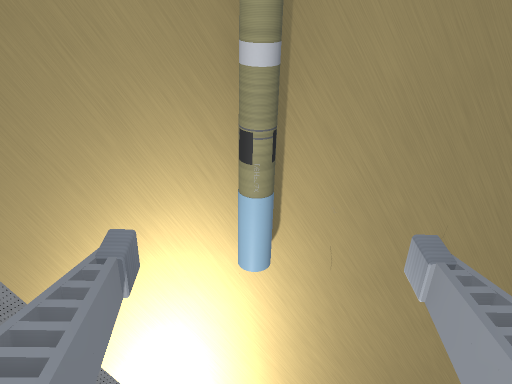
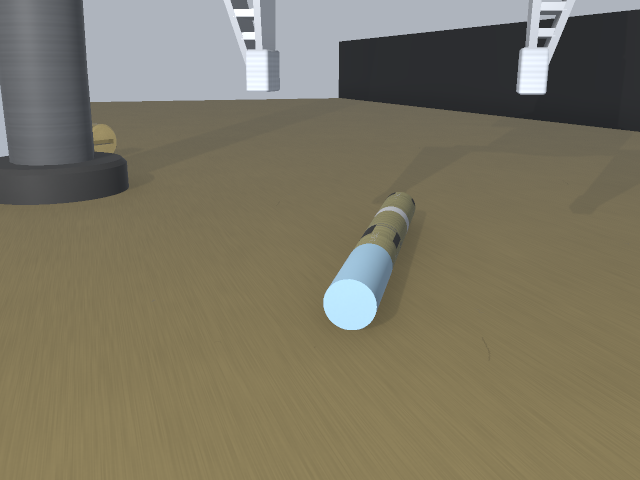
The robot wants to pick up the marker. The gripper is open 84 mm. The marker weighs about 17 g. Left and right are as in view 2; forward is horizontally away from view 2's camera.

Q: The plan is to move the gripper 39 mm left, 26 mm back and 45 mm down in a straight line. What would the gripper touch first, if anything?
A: Nothing
